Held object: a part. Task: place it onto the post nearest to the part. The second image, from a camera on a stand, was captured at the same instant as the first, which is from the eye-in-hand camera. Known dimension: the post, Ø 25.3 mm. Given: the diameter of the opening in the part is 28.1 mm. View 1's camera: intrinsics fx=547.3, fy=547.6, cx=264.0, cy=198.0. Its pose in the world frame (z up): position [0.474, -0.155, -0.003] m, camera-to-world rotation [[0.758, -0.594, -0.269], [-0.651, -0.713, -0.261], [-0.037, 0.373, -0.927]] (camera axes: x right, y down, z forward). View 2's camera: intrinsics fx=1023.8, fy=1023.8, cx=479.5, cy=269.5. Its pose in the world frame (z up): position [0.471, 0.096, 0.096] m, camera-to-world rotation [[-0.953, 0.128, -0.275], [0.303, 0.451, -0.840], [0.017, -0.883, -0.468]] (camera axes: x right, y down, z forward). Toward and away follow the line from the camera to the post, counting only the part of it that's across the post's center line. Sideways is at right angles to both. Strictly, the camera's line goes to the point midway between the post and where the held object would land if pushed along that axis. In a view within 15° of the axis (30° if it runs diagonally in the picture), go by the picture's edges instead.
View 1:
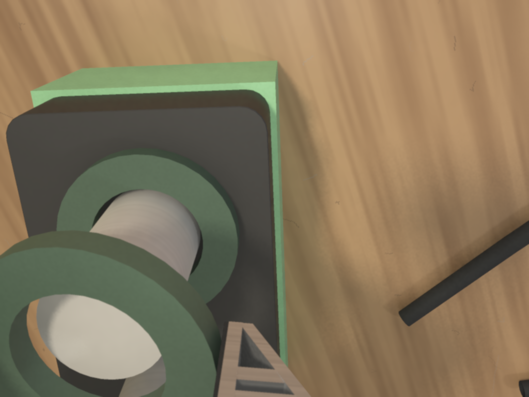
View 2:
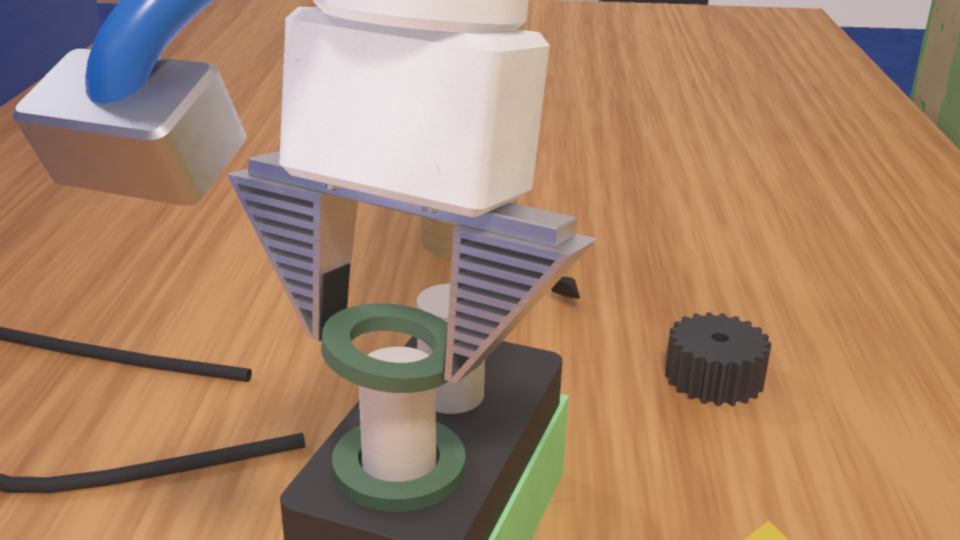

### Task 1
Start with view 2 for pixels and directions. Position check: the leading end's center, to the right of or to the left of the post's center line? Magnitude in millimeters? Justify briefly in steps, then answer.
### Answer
Leading end at (391, 353), post at (396, 367)
Gap along the axis ≈ 5.5 mm
Pushed straight on, it lands at (391, 367)
Its miss has a component of 5.0 px to the left
Scale that way ≈ 3.07 px/mm
Offset = 5.0 / 3.07 = 1.6 mm
Answer: 1.6 mm left
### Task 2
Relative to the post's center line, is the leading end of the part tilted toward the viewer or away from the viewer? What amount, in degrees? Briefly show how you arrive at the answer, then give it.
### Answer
If it were straight, the part would be seen about 57° from end-on
It's seen about 58° from end-on
Its rear end leans 58 - 57 = 1° away from the viewer, so its leading end points toward the viewer
Answer: 1° toward
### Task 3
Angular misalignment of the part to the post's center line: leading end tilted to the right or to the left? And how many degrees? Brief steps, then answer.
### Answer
Leading end at (391, 353)
10 mm back along its center line: (395, 327)
If it were straight, that would be at (390, 326)
The difference has a component of 4.4 px to the right
At about 3.14 px/mm, that's 4.4 / 3.14 = 1.4 mm
Its rear end leans asin(1.4 / 10) = 8° that way, so its leading end points to the left
Answer: 8° left
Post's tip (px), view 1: (102, 325)
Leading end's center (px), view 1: (100, 340)
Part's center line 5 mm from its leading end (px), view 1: (88, 359)
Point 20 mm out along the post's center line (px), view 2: (395, 314)
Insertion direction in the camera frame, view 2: [-0.02, 0.88, 0.47]
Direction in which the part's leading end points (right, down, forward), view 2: [-0.16, 0.88, 0.45]
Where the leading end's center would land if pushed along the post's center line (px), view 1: (109, 322)
